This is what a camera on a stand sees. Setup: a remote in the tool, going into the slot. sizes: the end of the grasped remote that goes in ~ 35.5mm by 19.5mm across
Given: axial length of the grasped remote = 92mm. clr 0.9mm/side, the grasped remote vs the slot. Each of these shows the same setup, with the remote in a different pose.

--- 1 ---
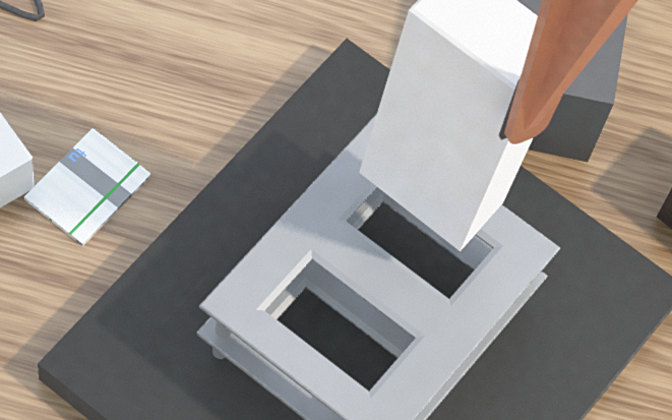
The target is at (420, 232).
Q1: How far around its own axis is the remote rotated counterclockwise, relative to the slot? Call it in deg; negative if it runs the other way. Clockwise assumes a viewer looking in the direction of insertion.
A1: -0.3
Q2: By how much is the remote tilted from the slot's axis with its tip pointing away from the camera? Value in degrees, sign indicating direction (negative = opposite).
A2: 1.4

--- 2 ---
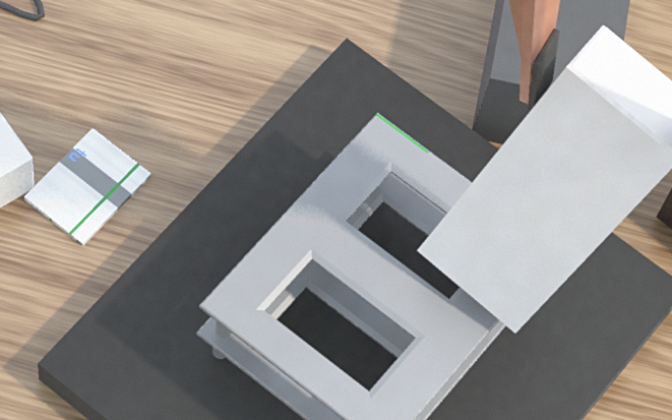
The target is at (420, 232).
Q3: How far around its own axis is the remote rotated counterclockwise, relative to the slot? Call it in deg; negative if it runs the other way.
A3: 1.9
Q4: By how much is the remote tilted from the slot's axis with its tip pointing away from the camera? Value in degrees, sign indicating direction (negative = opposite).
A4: -11.7

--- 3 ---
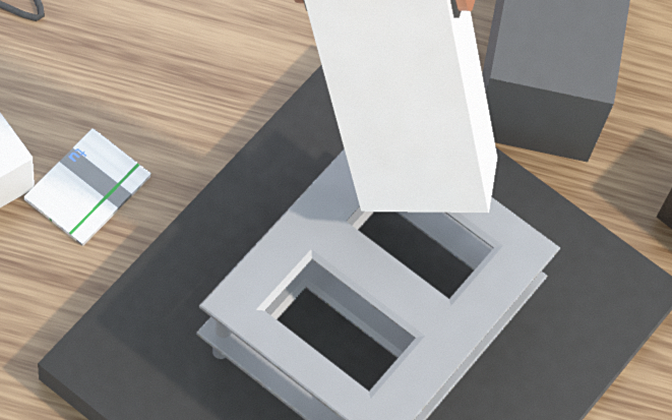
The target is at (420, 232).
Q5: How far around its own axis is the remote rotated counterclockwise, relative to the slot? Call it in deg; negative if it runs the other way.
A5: 29.7
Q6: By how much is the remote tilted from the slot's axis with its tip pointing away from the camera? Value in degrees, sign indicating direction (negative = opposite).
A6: -8.1

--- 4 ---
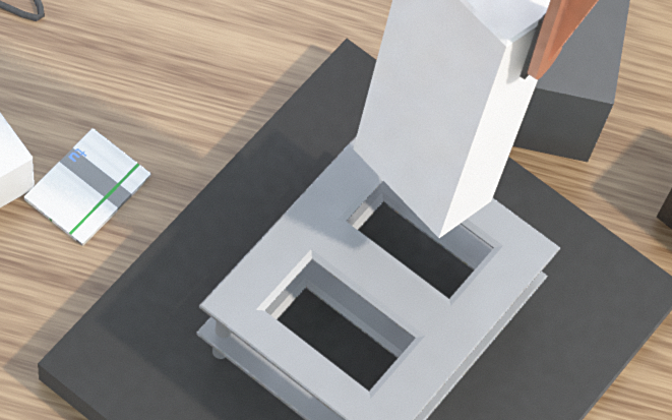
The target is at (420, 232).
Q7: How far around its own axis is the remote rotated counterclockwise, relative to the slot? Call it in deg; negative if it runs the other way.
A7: -11.0
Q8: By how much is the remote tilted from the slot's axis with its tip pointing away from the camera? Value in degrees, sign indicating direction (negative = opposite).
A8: -4.9

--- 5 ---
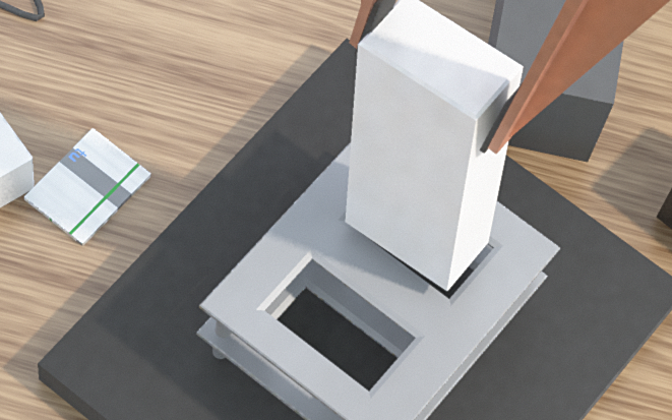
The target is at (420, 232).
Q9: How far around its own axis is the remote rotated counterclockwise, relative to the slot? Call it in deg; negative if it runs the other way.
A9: 0.9
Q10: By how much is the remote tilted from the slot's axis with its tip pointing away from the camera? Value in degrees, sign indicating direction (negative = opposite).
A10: -1.6

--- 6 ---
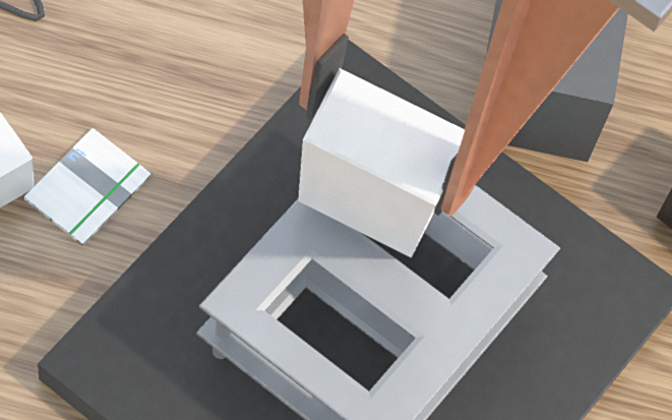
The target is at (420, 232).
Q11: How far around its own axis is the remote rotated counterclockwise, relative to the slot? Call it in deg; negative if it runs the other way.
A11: 12.8
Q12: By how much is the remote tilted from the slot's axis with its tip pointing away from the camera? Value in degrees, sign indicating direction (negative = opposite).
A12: 17.6

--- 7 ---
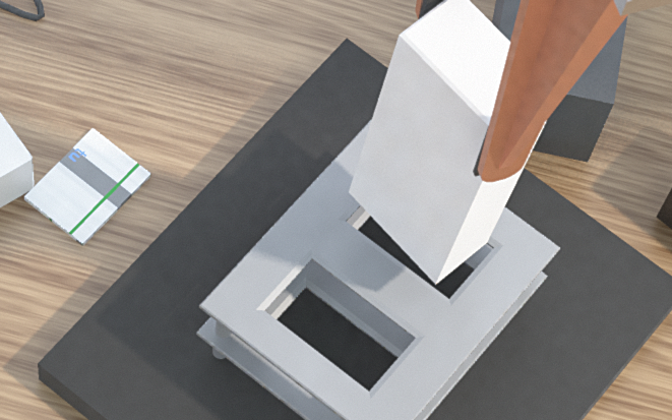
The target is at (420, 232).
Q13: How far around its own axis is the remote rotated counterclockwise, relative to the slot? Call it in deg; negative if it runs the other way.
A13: -9.1
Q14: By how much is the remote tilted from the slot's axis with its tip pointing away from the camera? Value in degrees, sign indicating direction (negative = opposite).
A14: 1.6
